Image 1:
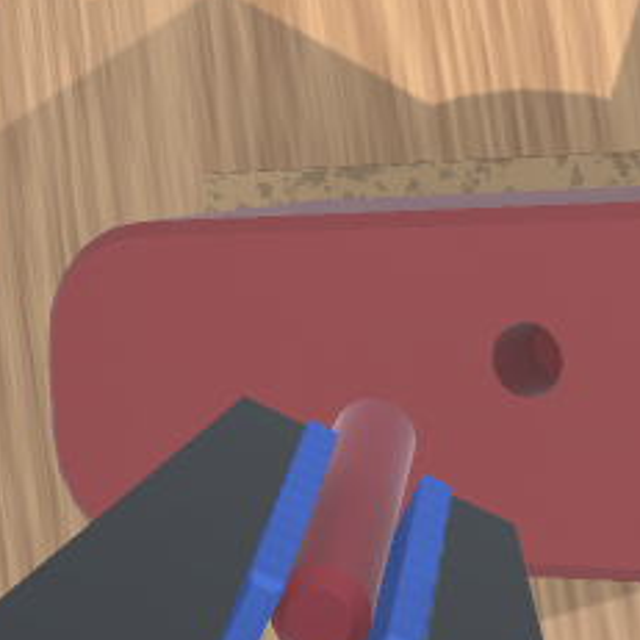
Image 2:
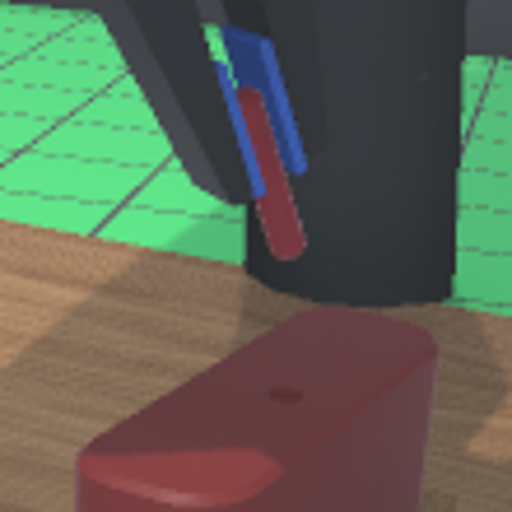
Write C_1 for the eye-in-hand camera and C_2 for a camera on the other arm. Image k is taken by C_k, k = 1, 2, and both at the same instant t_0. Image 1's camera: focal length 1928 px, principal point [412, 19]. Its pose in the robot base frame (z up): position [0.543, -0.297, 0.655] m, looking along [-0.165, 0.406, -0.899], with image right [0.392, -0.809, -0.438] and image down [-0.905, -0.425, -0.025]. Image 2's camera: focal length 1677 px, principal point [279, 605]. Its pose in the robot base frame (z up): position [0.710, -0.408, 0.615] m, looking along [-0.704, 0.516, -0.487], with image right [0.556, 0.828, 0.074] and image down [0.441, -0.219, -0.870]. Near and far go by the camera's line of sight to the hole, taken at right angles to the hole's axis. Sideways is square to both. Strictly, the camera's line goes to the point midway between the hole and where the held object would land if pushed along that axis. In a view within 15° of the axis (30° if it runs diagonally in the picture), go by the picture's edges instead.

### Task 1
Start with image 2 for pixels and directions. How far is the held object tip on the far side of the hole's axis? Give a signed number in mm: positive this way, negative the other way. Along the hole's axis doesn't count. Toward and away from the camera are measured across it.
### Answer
2.6
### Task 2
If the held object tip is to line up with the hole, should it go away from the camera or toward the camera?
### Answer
Toward
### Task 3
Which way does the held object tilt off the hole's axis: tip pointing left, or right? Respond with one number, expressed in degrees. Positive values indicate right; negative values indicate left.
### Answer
19
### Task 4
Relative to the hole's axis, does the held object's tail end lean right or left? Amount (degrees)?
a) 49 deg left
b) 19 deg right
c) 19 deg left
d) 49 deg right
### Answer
c
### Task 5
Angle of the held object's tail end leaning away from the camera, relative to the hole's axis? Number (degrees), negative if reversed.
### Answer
-13
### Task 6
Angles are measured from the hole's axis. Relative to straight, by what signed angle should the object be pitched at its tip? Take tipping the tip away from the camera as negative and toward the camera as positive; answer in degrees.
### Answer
+13°
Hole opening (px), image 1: [526, 359]
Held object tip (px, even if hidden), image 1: [375, 432]
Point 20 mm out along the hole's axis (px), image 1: [421, 396]
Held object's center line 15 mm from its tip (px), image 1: [348, 520]
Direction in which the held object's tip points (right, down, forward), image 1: [0.10, -0.16, 0.98]
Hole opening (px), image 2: [285, 395]
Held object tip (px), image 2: [290, 253]
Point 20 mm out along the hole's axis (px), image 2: [294, 281]
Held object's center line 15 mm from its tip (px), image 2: [265, 172]
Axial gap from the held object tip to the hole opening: 23.8 mm
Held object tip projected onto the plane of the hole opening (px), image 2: [279, 389]
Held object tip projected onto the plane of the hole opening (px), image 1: [506, 384]
